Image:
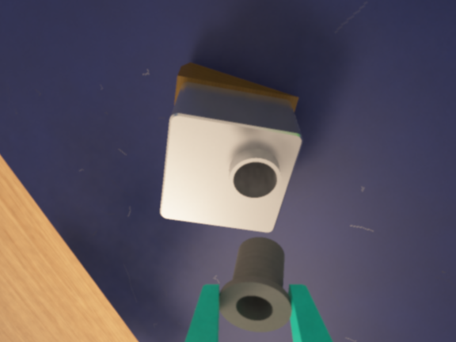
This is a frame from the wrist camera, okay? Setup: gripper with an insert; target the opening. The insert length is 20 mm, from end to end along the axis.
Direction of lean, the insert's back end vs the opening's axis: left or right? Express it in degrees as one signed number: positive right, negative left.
-8.7
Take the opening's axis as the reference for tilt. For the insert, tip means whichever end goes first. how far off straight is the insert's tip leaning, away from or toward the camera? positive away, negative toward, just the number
+2.8°
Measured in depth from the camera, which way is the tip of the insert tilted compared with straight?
Away from the camera
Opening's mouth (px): (255, 180)
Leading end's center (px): (261, 254)
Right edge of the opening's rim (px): (277, 178)
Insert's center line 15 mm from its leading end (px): (256, 292)
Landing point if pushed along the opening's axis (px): (254, 181)
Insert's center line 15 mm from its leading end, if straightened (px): (264, 294)
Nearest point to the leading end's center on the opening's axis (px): (261, 253)
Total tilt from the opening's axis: 9.1 deg
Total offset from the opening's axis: 0.5 mm
